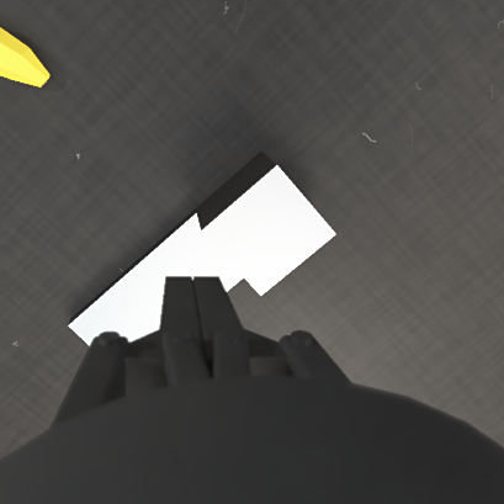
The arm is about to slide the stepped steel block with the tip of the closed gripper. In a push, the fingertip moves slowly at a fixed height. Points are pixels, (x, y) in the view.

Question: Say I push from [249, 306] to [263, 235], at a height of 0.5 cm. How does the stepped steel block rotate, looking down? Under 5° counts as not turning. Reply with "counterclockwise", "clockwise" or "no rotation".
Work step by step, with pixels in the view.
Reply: In the view, it goes mostly up.
The center of mass is at [227, 245]. Projected to the push's height, it's at [224, 238].
The push's line passes right of the center of mass.
Pushing up, right of the center of mass, turns it counterclockwise.
Answer: counterclockwise
